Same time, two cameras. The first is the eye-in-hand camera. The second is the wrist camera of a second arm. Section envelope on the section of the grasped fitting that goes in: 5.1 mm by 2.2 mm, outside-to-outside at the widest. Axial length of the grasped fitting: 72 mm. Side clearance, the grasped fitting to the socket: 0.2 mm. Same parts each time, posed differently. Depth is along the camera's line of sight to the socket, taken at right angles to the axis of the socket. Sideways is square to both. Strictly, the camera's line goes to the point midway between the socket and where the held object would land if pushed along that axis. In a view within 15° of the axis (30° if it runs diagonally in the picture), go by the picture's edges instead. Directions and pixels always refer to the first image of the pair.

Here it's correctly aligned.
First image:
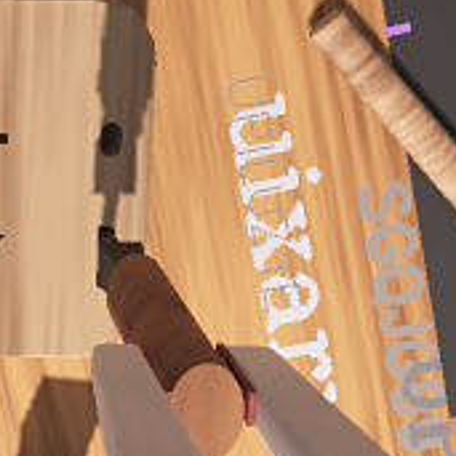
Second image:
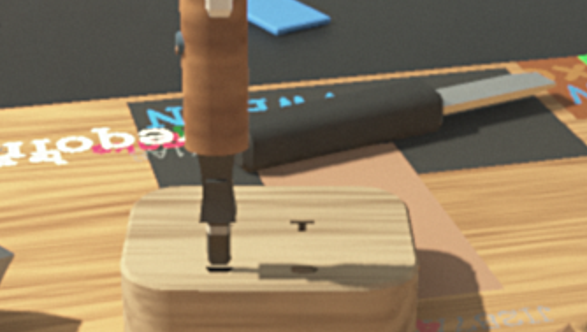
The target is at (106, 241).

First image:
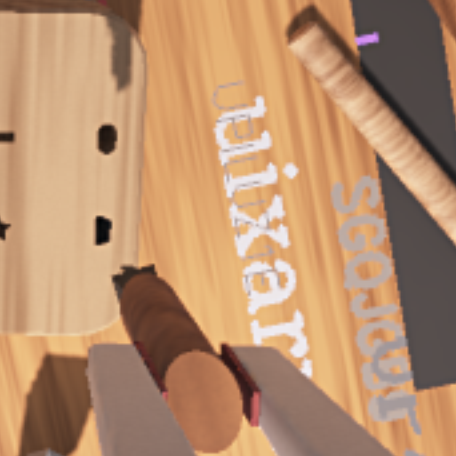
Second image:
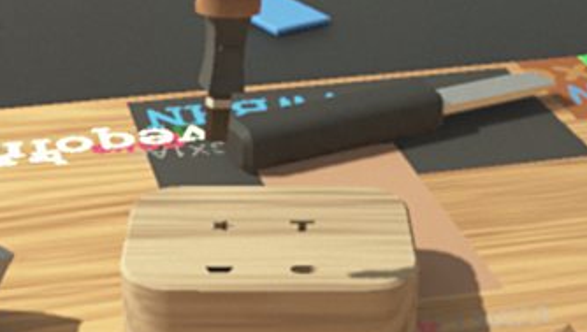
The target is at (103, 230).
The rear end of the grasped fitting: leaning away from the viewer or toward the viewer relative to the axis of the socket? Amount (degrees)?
7° toward
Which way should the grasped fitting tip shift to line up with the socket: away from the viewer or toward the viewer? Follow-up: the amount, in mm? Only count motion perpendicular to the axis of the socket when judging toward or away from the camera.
0 mm

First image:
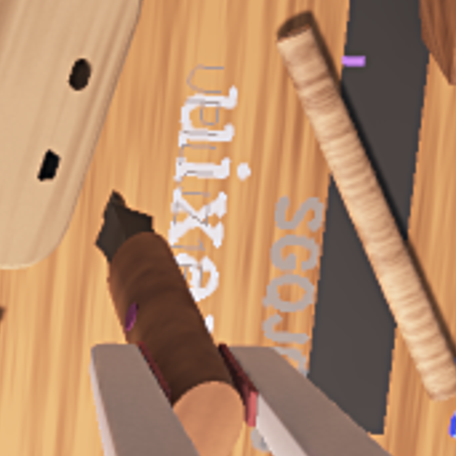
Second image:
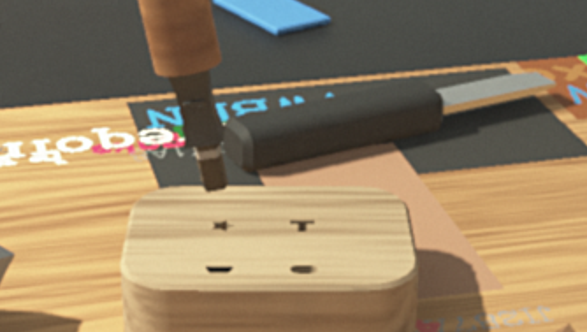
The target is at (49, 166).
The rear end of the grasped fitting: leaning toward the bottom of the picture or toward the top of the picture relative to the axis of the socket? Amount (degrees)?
10° down
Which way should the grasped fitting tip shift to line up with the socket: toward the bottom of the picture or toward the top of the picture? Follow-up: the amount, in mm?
2 mm up

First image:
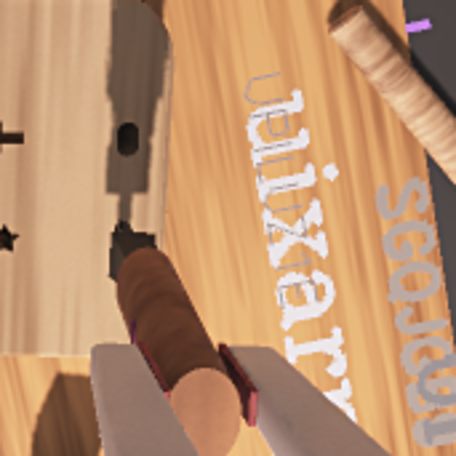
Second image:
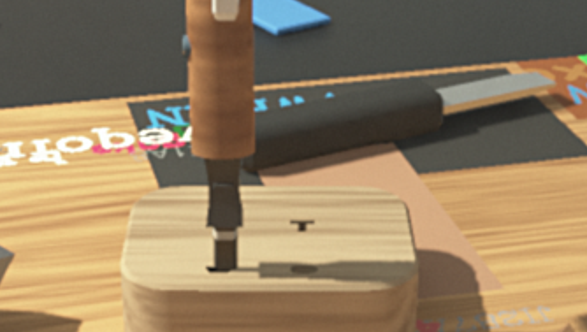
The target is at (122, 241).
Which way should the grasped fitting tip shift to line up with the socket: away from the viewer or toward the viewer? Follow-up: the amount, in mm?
1 mm away

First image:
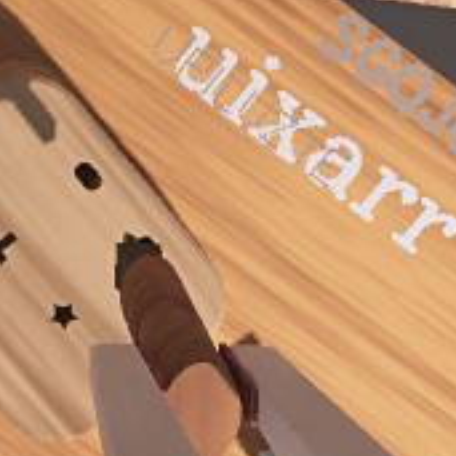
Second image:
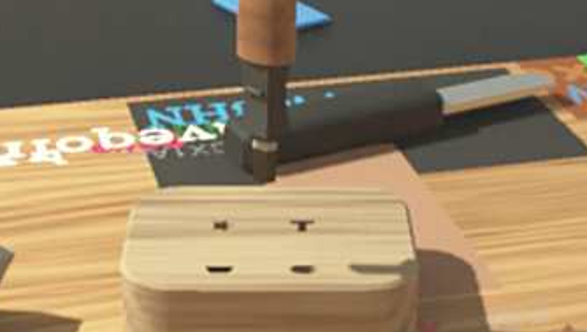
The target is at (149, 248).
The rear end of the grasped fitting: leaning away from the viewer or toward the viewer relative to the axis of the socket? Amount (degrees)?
1° toward
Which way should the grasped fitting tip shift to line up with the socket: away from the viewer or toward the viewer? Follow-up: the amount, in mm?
9 mm away
